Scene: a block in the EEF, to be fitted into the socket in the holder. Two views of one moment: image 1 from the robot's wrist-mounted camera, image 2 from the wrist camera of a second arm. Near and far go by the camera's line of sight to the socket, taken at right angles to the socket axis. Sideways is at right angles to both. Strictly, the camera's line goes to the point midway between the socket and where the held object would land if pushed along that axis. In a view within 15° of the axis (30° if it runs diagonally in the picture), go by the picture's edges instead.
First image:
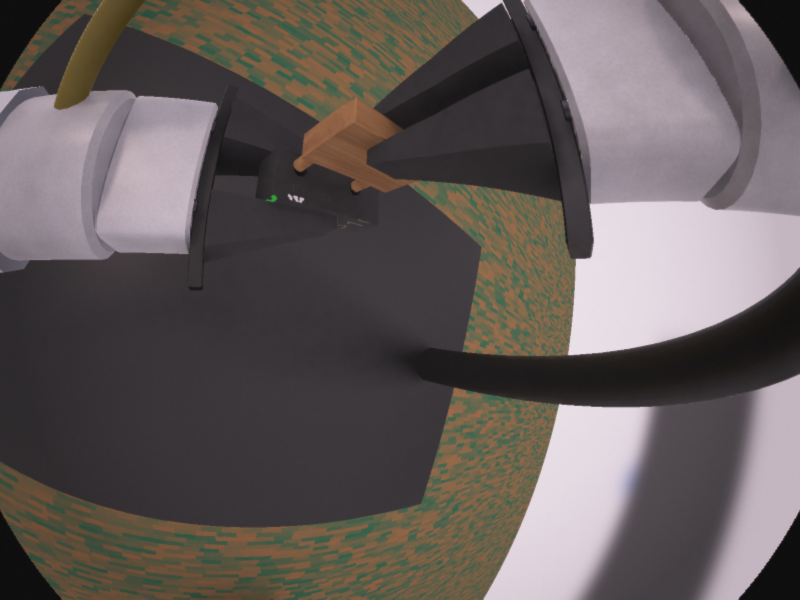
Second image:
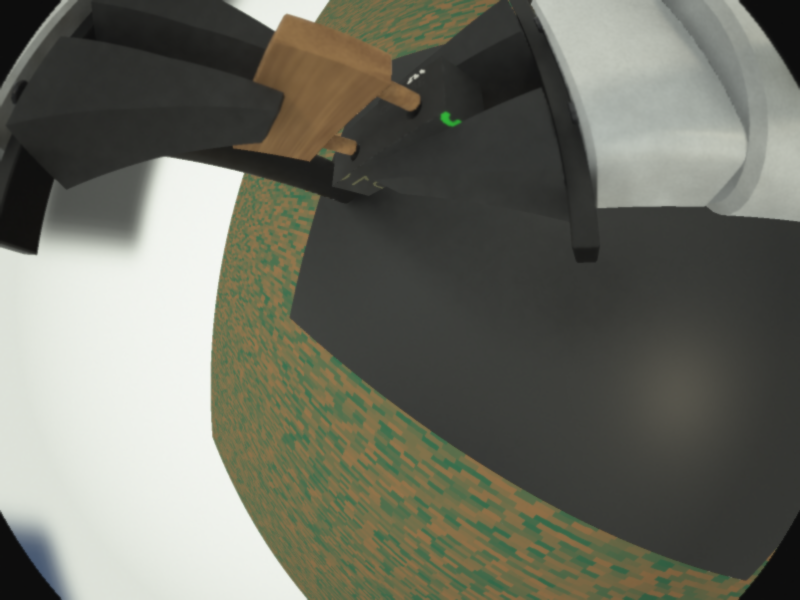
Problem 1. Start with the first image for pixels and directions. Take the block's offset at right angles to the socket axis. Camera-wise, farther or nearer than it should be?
Nearer

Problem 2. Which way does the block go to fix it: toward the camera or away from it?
Away from the camera, 1.8 mm.

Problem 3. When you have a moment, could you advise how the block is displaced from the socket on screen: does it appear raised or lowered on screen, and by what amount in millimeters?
Raised, 1.6 mm

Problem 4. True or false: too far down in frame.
False

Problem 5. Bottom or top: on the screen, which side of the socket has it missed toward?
top

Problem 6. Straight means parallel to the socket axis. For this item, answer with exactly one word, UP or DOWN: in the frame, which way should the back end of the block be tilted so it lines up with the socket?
DOWN

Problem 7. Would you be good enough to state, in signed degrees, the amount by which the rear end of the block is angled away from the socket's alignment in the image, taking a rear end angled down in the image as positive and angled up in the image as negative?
-2°

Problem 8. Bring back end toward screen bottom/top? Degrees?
Toward screen bottom, 2°
